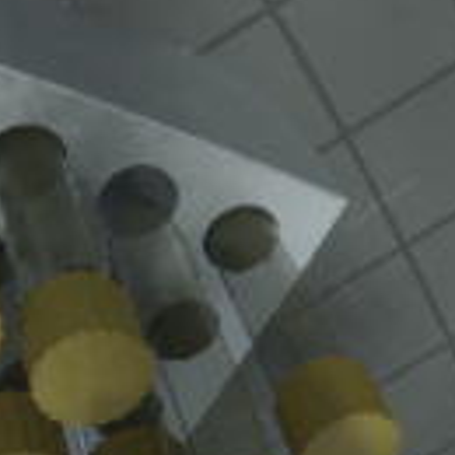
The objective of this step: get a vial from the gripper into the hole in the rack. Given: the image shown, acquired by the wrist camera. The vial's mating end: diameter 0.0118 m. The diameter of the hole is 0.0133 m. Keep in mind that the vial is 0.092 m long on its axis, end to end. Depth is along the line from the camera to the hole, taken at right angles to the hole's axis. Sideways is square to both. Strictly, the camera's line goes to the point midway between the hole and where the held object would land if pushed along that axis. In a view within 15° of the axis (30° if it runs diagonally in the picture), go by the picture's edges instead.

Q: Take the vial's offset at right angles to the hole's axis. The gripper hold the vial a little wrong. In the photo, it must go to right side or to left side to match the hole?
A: Right side
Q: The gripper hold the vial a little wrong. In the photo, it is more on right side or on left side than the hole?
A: Left side
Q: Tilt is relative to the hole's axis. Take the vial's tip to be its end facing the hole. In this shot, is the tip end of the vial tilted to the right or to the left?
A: It's tilted to the right.
